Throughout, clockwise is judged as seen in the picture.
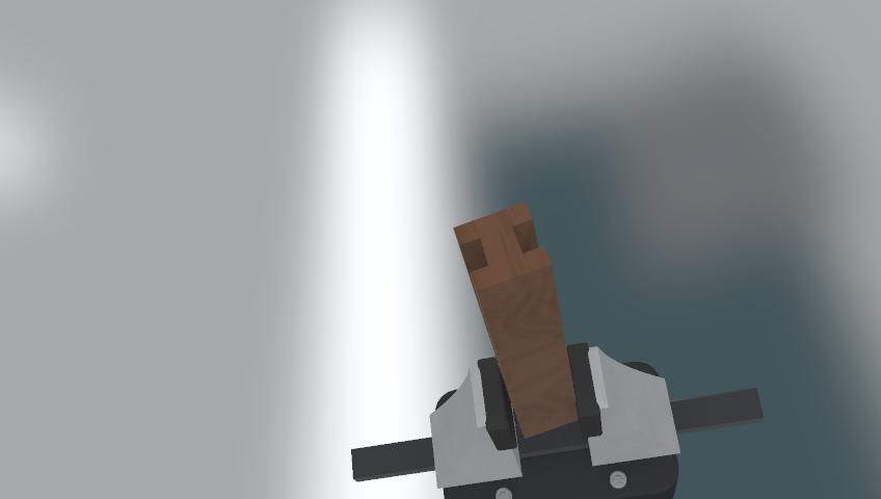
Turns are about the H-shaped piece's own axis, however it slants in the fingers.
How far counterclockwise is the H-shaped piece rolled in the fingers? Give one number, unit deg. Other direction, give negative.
12
